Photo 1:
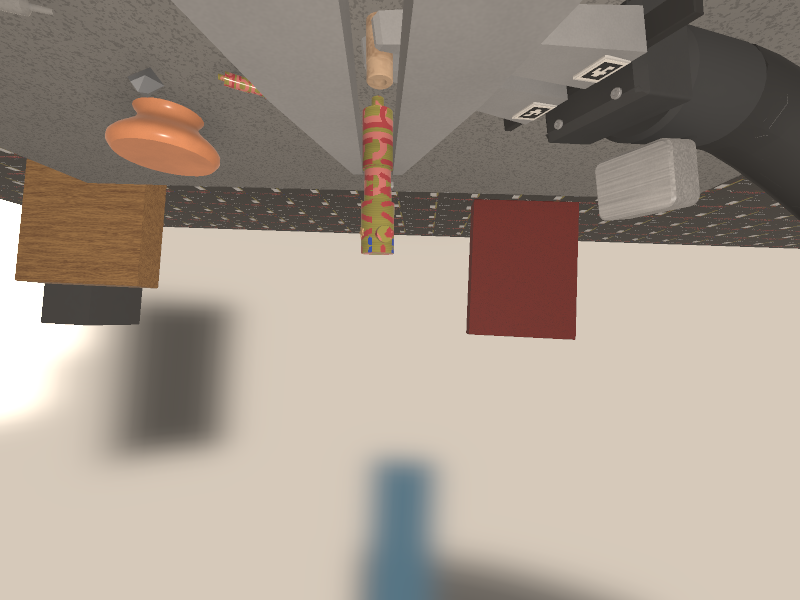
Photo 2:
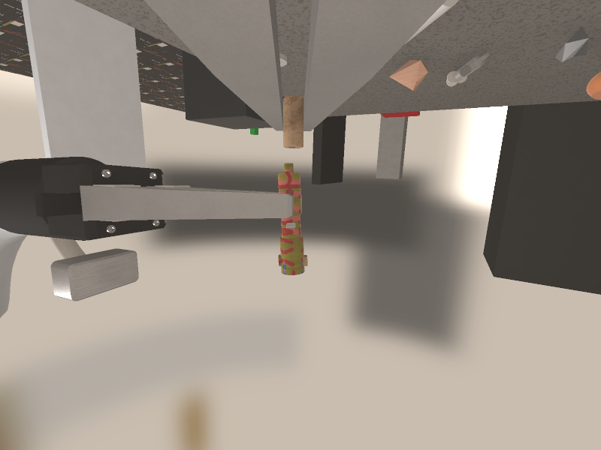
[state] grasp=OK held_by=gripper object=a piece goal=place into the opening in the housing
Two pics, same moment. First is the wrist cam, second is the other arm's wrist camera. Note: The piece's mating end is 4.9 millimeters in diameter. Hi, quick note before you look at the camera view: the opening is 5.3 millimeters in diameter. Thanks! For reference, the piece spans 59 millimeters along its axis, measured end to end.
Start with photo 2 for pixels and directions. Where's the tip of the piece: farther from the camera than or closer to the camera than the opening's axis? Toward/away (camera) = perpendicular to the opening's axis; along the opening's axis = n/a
farther
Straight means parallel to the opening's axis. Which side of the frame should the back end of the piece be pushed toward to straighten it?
Left
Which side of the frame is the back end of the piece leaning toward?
Right
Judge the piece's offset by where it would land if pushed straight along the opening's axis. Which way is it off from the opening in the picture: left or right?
Left
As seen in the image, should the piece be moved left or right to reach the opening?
Right
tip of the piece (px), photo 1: [377, 98]
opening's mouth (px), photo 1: [379, 82]
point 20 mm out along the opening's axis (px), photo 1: [380, 133]
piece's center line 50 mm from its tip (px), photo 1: [377, 231]
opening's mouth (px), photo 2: [293, 147]
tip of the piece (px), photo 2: [288, 163]
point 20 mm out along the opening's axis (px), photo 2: [293, 186]
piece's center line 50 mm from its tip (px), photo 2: [292, 256]
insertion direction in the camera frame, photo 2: [0.01, -0.99, -0.13]
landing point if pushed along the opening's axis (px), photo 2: [288, 147]
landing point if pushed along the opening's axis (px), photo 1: [377, 77]
